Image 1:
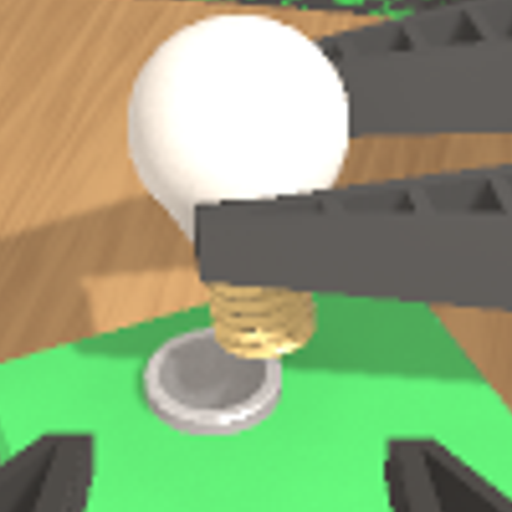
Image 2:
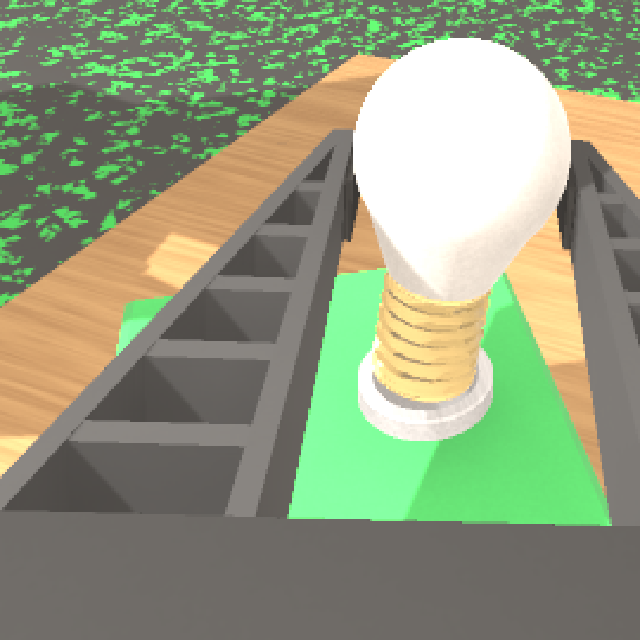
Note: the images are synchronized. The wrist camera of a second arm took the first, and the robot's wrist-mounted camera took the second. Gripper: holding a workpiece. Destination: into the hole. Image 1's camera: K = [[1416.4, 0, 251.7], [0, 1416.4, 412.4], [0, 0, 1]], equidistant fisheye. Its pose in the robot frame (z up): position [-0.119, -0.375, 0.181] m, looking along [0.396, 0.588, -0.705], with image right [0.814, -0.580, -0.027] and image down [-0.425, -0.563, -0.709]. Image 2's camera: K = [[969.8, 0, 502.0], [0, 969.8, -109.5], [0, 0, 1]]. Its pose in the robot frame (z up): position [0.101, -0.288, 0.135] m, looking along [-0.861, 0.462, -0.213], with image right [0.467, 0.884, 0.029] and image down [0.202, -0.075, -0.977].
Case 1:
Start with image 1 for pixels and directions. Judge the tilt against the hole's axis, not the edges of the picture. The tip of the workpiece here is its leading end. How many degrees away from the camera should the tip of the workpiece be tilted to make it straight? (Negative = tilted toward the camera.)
8°

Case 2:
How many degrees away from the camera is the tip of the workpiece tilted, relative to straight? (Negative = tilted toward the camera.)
-8°

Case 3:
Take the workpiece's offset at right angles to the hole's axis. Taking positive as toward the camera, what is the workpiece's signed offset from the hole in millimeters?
-1 mm

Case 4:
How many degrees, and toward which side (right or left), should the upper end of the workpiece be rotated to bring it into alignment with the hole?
5° to the right

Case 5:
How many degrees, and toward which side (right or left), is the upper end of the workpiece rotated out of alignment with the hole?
5° to the left

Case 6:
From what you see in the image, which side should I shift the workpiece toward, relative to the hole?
The left

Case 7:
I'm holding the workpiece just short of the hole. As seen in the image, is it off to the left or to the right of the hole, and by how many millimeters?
To the right, 9 mm
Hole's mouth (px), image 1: [212, 372]
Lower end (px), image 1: [265, 331]
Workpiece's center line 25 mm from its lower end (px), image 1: [247, 195]
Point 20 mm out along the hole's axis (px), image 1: [207, 278]
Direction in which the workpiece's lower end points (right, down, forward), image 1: [0.12, 0.79, 0.60]
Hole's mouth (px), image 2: [425, 371]
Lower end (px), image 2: [422, 368]
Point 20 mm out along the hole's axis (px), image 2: [427, 264]
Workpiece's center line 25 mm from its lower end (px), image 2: [449, 221]
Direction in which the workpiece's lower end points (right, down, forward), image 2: [-0.18, 0.97, 0.14]
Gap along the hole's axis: 8 mm
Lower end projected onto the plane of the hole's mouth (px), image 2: [422, 410]
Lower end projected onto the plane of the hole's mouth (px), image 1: [266, 365]

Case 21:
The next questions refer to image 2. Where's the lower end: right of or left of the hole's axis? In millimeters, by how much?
Left, 1 mm
